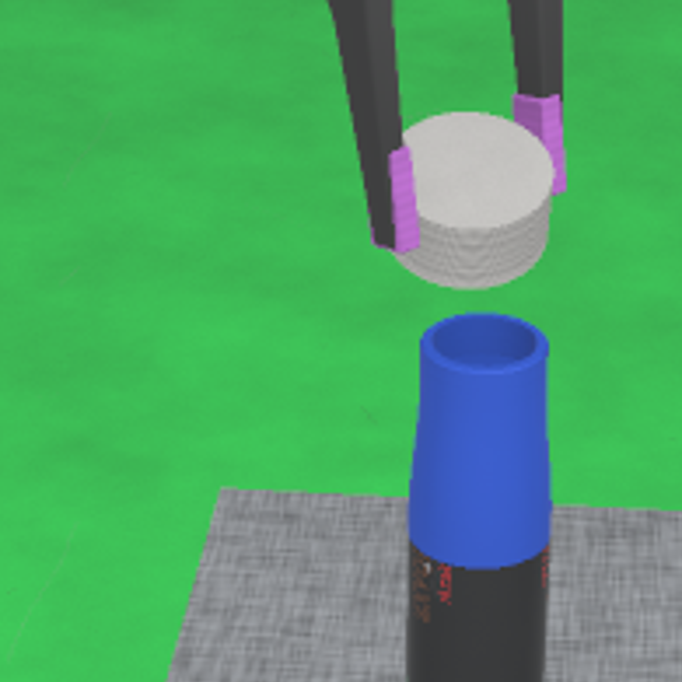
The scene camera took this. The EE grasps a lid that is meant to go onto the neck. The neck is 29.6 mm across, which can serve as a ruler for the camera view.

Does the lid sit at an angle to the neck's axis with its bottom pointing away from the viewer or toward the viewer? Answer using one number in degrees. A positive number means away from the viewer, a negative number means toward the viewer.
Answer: 20
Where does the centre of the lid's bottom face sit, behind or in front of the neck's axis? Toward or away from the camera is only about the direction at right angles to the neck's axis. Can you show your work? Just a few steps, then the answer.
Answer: Bottom at [466, 230], neck at [484, 341]
Gap along the axis ≈ 29.9 mm
Pushed straight on, it lands at [463, 350]
Its miss has a component of 10.0 px toward the viewer
Scale that way ≈ 2.06 px/mm
Offset = 10.0 / 2.06 = 4.9 mm
Answer: In front
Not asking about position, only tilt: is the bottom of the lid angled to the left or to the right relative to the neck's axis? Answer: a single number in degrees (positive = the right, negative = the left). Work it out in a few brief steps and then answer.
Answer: Bottom at [466, 230]
10 mm back along its center line: [468, 197]
If it were straight, that would be at [467, 188]
The difference has a component of 1.4 px to the right
At about 4.59 px/mm, that's 1.4 / 4.59 = 0.3 mm
Its top leans asin(0.3 / 10) = 2° that way, so its bottom points to the left
Answer: -2
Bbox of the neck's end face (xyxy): [423, 312, 546, 370]
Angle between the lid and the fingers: 27 deg
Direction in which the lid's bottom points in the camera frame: [-0.05, 0.58, 0.81]
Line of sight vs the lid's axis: 45 deg
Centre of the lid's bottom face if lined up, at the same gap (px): [487, 221]
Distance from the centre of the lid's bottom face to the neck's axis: 6.8 mm
